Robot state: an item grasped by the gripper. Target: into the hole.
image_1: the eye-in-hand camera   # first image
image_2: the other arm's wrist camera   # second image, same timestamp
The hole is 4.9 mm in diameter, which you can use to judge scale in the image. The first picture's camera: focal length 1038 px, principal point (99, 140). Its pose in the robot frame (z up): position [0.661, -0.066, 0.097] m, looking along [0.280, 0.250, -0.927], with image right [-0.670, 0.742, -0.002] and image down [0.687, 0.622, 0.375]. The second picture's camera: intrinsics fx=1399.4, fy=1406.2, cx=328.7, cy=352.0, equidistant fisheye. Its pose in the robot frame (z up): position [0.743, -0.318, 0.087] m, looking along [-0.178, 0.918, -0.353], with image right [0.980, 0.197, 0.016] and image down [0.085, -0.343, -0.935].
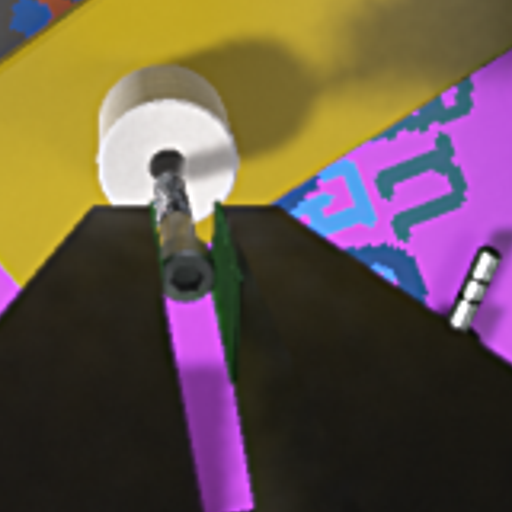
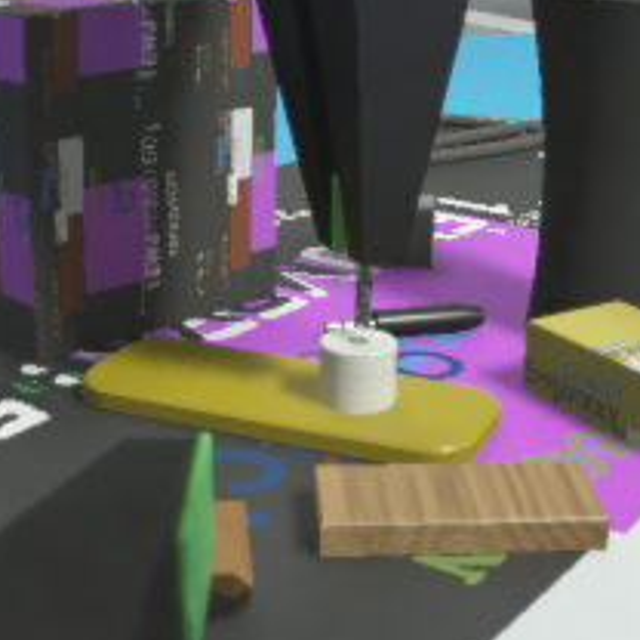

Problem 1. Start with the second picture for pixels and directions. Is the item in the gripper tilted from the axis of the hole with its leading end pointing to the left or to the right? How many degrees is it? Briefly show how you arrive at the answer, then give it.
Leading end at (362, 326)
10 mm back along its center line: (363, 283)
If it were straight, that would be at (363, 283)
The difference has a component of 0.4 px to the left
At about 4.48 px/mm, that's 0.4 / 4.48 = 0.1 mm
Its tail end leans asin(0.1 / 10) = 1° that way, so its leading end points to the right
Answer: Right, 1°

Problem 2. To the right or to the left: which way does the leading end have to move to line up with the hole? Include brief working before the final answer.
Leading end at (362, 326), hole at (358, 340)
Gap along the axis ≈ 3.3 mm
Pushed straight in, it lands at (362, 339)
Its miss has a component of 4.3 px to the right
Scale that way ≈ 4.42 px/mm
Offset = 4.3 / 4.42 = 1.0 mm
Answer: Left
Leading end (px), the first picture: (169, 185)
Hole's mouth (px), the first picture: (168, 166)
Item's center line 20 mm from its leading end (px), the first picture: (184, 265)
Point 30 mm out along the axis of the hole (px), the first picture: (186, 289)
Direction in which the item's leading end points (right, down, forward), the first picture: [-0.02, -0.38, 0.93]
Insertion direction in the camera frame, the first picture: [0.00, -0.38, 0.93]
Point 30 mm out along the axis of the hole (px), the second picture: (361, 211)
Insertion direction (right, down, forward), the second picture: [-0.02, 0.94, 0.35]
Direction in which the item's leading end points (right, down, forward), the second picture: [-0.01, 0.94, 0.34]
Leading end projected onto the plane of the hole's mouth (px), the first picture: (167, 174)
